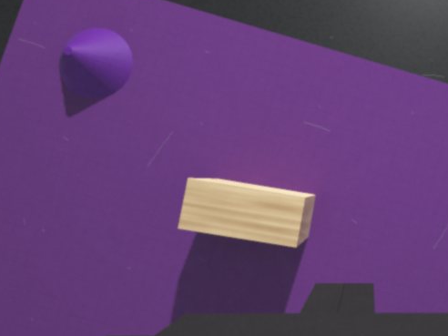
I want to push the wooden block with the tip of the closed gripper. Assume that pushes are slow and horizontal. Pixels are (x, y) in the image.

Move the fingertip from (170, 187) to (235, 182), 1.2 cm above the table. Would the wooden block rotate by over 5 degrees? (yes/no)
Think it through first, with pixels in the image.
In the image, it goes mostly right.
The center of mass is at (253, 210). Projected to the push's height, it's at (258, 208).
The push's line passes above the center of mass.
Pushing right, above the center of mass, turns it clockwise.
Answer: yes
